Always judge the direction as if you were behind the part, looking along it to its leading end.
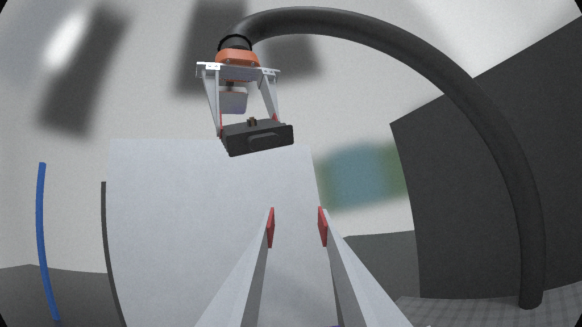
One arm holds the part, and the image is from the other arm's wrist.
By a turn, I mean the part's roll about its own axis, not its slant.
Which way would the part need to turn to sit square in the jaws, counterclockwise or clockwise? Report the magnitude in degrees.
Counterclockwise, 11°

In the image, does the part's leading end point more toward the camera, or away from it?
Toward
